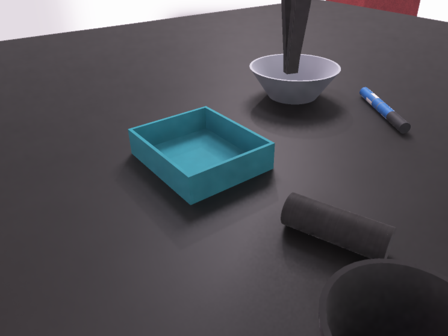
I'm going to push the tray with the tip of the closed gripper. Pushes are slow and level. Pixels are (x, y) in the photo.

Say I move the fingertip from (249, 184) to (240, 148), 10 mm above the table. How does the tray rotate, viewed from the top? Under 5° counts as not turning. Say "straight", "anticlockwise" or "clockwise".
anticlockwise

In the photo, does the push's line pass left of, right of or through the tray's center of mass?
Right of it

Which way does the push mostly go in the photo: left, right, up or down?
up
